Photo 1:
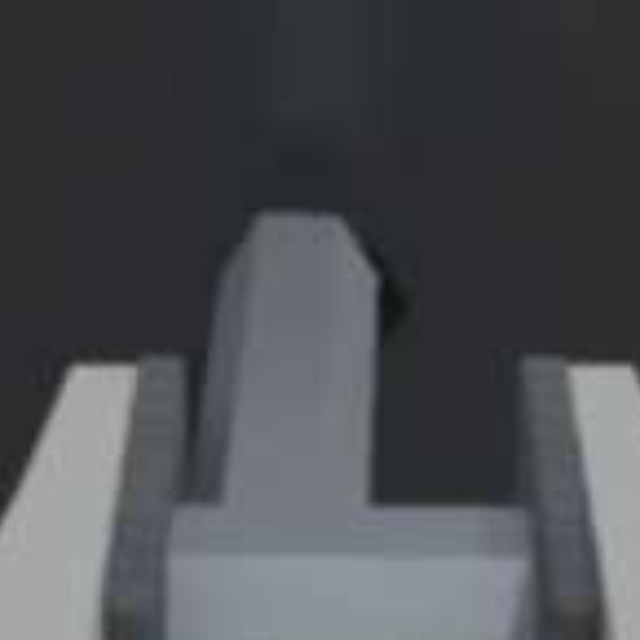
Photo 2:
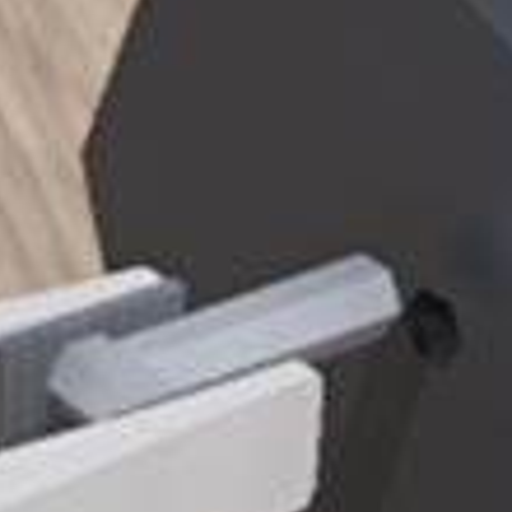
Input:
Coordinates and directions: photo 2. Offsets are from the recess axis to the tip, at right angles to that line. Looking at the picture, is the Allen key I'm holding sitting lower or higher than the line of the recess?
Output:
higher
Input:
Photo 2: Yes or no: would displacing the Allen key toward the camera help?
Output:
No
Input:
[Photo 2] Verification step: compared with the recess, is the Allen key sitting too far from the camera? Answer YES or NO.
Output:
NO
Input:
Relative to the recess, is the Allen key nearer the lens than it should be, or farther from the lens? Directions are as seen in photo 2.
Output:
Nearer
